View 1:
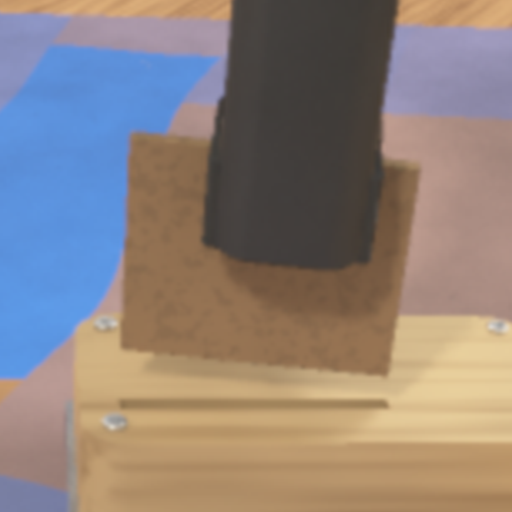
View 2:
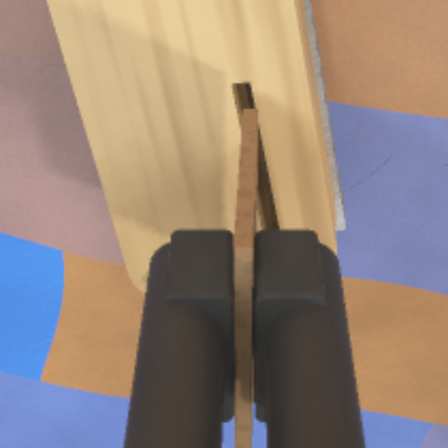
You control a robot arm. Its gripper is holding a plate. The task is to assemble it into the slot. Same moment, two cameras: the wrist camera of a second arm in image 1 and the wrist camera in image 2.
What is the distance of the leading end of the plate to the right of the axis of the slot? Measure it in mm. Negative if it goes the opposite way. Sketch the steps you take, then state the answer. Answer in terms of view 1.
Leading end at (255, 359), slot at (255, 403)
Gap along the axis ≈ 7.5 mm
Pushed straight in, it lands at (251, 398)
Its miss has a component of 4.5 px to the left
Scale that way ≈ 5.96 px/mm
Offset = 4.5 / 5.96 = 0.8 mm
So: -0.8
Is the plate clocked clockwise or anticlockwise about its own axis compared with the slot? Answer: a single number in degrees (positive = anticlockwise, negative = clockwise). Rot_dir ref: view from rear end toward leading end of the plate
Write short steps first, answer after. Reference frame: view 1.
Across its leading end, its midline runs from (121, 346) to (387, 373)
Matched to the slot, that would run from (120, 358) to (385, 361)
So it's rolled about 10° clockwise
So: -10
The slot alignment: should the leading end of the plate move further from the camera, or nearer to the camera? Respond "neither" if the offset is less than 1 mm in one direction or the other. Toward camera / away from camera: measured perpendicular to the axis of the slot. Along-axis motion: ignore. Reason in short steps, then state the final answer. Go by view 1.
View 1: leading end at (255, 359), slot at (255, 403)
View 2: leading end at (250, 207), slot at (260, 179)
Let g be the gap along the axis, d the offset away from view 1's camera, and s the offset to the right in view 1
s ≈ -0.8 mm
In view 1 it looks 7.3 mm out along the axis: 0.86 g + 0.51 d = 7.3
In view 2 it looks -1.5 mm across the axis (right is positive): -1.0 d - 0.07 s = -1.5
Solving: g = 7.6 mm, d = 1.6 mm
So: nearer
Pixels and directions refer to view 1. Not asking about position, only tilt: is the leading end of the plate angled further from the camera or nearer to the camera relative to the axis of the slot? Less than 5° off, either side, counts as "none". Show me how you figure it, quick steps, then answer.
Leading end at (255, 359)
10 mm back along its center line: (260, 307)
If it were straight, that would be at (259, 306)
The difference has a component of 1.0 px nearer to the camera
At about 2.79 px/mm, that's 1.0 / 2.79 = 0.4 mm
Its rear end leans asin(0.4 / 10) = 2° that way, so its leading end points further from the camera
So: none
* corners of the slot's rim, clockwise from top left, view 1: (119, 398), (385, 398), (390, 409), (120, 409)
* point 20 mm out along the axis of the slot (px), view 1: (264, 297)
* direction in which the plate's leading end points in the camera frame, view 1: [-0.11, 0.81, 0.57]
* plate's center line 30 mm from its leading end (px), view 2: (244, 325)
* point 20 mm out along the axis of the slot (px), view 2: (254, 248)
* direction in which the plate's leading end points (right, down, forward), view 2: [0.05, -0.42, 0.91]
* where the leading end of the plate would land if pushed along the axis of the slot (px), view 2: (252, 182)
